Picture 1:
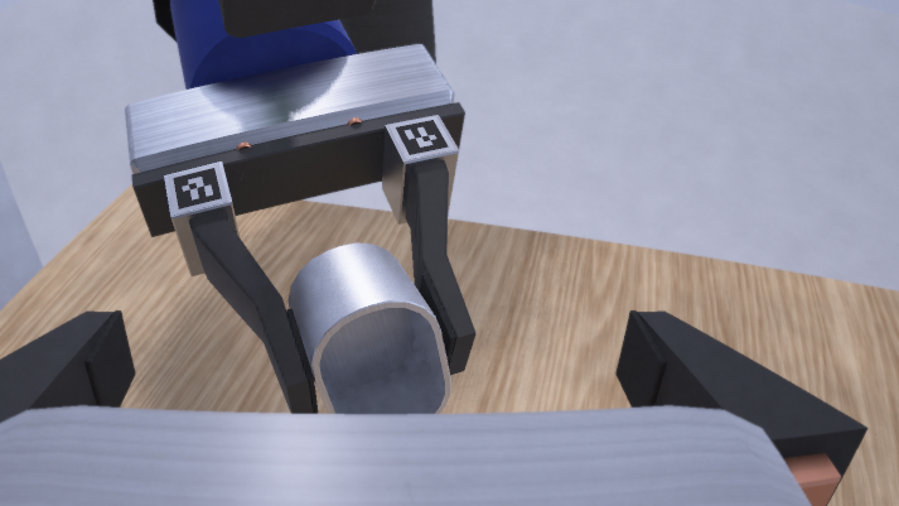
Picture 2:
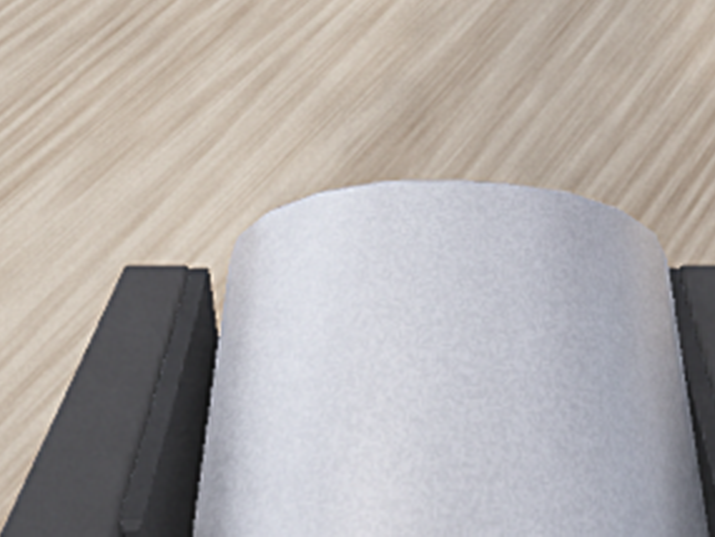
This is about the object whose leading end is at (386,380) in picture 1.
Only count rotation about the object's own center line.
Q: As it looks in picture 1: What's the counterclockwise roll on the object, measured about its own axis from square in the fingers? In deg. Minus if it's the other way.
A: 7
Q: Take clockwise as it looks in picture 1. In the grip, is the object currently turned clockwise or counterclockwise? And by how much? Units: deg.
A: Counterclockwise, 7°
